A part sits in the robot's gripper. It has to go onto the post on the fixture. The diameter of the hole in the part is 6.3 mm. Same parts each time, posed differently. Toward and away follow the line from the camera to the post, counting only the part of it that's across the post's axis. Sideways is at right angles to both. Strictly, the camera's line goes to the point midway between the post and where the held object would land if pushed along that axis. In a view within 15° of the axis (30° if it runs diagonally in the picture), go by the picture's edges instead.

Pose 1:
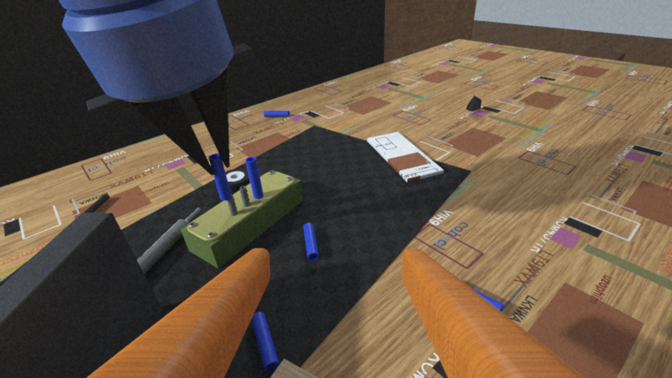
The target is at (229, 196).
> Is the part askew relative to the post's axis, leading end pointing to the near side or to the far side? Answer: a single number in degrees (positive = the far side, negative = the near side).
0
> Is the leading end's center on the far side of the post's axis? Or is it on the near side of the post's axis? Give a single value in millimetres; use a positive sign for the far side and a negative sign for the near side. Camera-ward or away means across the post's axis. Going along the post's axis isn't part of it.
-1
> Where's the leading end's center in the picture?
(226, 197)

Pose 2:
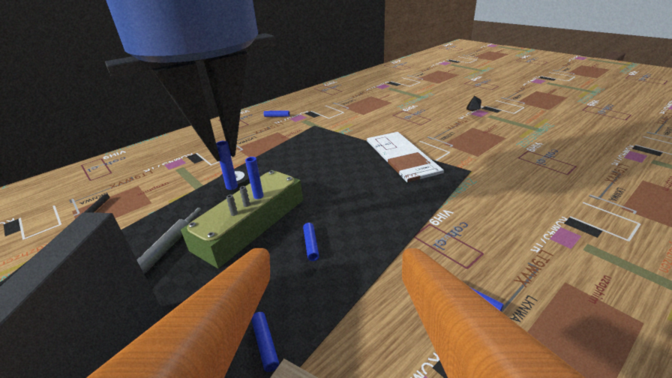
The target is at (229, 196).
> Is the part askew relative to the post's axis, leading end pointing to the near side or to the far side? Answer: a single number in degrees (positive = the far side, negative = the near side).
0
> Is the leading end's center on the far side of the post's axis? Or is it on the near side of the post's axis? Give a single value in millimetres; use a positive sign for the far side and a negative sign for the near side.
-4
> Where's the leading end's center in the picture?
(232, 186)

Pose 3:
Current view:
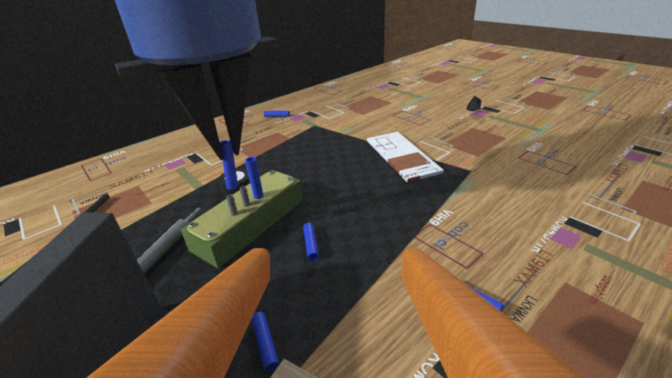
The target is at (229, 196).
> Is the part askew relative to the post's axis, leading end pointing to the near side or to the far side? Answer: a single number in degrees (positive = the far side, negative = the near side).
-8
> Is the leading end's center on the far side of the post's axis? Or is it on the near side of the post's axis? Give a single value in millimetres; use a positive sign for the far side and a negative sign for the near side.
+1
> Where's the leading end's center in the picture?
(232, 187)

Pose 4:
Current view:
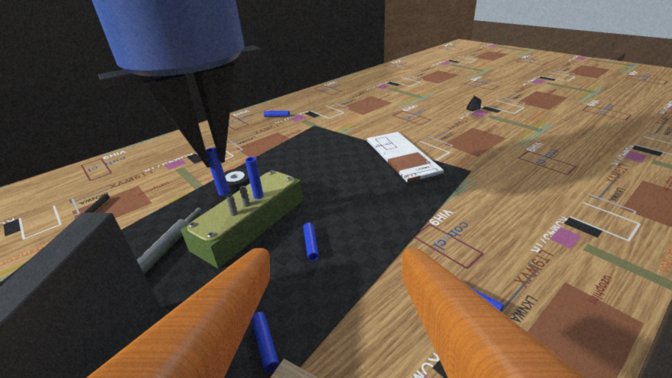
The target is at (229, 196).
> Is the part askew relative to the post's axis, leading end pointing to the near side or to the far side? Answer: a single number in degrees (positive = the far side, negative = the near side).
-7
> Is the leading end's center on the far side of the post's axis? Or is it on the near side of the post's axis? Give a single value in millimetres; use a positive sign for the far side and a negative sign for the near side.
+4
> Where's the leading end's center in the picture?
(224, 192)

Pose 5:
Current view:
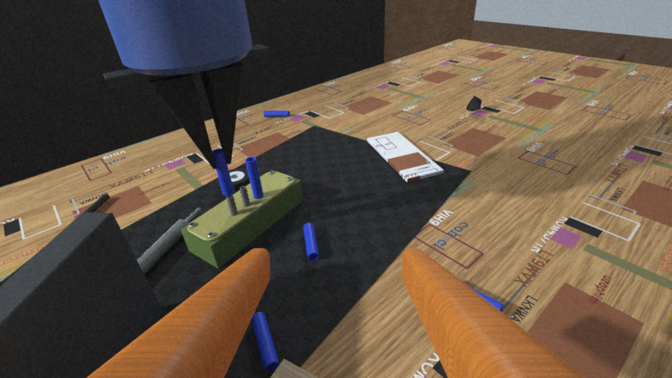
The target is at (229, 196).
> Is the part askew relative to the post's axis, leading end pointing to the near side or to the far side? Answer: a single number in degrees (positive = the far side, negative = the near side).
0
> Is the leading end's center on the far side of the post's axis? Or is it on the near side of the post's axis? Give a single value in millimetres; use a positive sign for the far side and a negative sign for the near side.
0
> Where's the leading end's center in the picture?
(228, 193)
